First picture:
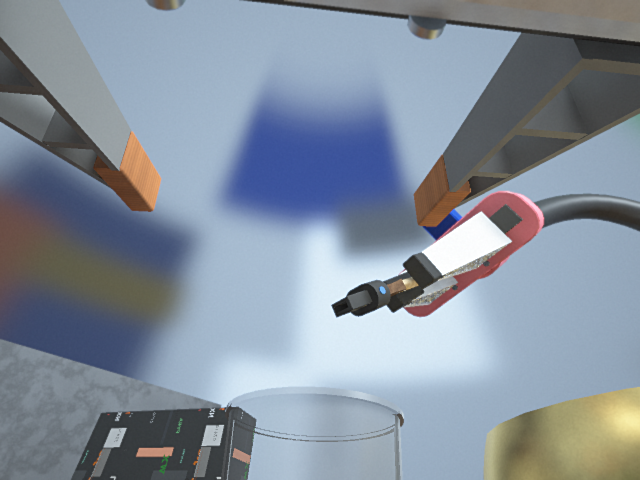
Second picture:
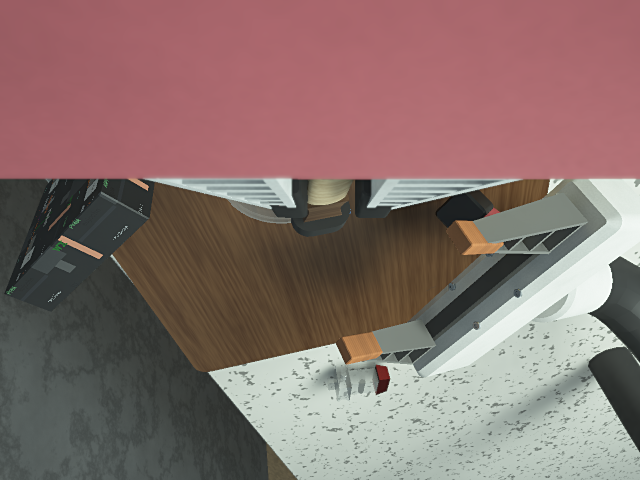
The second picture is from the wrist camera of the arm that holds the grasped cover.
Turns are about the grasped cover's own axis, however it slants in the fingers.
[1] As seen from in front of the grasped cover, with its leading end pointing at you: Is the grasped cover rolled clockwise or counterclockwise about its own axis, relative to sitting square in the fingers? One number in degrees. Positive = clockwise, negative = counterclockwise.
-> 13

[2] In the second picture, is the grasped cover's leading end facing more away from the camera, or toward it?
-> Away

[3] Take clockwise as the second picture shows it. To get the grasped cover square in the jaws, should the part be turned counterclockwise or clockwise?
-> Clockwise

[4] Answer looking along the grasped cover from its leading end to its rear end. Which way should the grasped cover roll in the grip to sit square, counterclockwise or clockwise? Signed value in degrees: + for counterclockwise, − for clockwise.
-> 13

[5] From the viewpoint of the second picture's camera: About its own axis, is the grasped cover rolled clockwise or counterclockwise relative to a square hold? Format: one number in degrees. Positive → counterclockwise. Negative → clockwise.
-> 13
